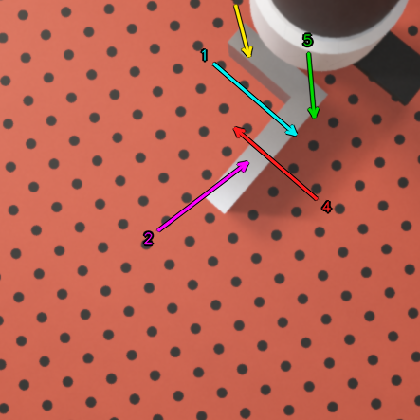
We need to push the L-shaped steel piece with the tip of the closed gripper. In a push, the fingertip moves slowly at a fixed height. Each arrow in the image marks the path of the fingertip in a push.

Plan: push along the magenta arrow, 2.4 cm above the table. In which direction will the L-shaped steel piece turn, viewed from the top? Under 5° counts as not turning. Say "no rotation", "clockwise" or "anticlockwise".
anticlockwise
